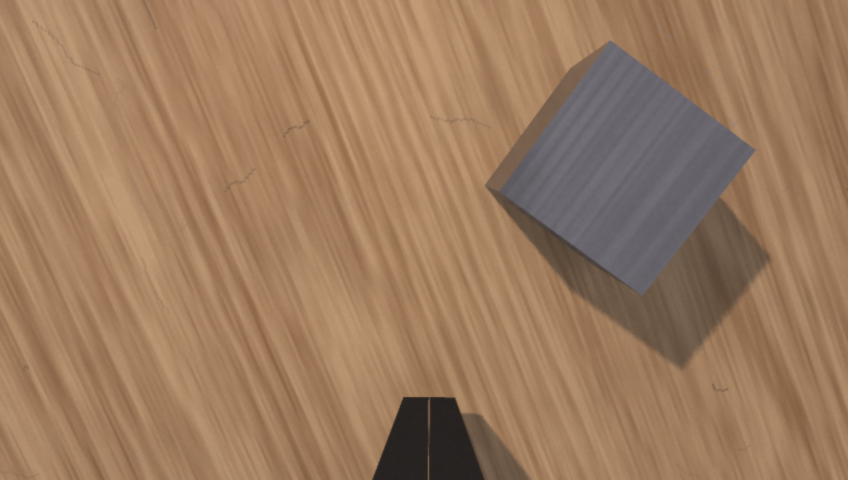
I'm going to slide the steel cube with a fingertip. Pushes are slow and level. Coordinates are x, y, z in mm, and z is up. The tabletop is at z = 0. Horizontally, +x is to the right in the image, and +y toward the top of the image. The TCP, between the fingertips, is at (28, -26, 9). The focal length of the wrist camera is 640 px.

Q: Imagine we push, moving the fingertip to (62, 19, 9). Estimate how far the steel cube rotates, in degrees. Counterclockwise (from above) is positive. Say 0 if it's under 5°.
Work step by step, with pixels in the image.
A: The push goes from (429, 408) to (587, 209).
In the image, it goes mostly up.
The center of mass is at (602, 170). Projected to the push's height, it's at (593, 169).
The push's line passes right of the center of mass.
Pushing up, right of the center of mass, turns it counterclockwise.
Answer: 20

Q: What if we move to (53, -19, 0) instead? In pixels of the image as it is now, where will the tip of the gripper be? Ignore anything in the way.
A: (533, 364)
